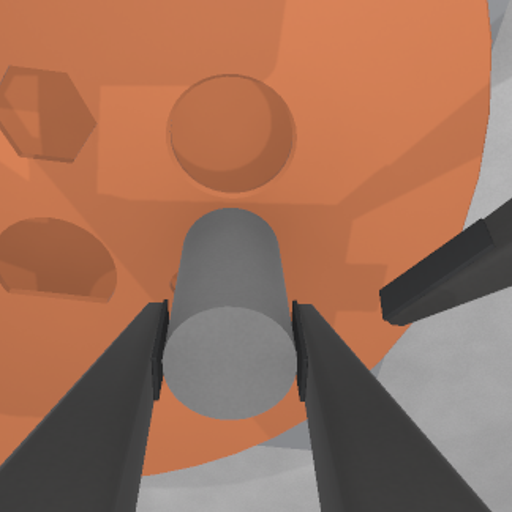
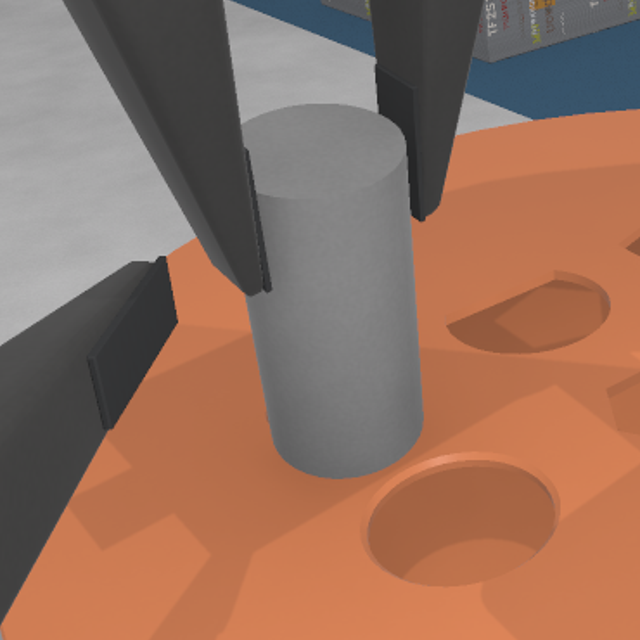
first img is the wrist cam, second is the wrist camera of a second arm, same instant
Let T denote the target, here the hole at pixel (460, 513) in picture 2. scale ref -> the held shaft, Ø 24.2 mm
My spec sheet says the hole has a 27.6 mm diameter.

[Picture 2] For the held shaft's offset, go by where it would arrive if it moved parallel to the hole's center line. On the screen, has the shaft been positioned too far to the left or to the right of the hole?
It has been positioned too far to the left.
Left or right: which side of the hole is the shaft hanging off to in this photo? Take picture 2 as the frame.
left
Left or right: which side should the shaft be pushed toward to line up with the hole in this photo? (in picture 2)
right
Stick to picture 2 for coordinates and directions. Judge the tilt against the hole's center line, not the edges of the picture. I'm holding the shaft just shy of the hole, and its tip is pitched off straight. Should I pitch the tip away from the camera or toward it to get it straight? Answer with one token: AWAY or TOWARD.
TOWARD
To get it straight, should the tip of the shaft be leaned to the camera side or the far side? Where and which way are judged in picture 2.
Lean it 10° to the camera side.
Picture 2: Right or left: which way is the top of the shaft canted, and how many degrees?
Right, 4 degrees
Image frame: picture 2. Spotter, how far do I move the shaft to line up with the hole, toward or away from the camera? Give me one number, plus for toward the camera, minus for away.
+25.2 mm
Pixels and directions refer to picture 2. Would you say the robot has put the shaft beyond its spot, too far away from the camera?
Yes
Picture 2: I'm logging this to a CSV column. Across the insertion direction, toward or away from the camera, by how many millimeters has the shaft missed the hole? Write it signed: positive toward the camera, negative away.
-25.2
